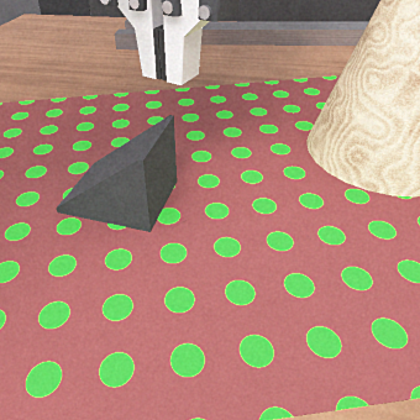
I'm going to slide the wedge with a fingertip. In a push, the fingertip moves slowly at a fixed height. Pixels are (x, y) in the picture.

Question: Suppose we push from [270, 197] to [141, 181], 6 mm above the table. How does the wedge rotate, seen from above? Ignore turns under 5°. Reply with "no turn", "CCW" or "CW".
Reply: CCW
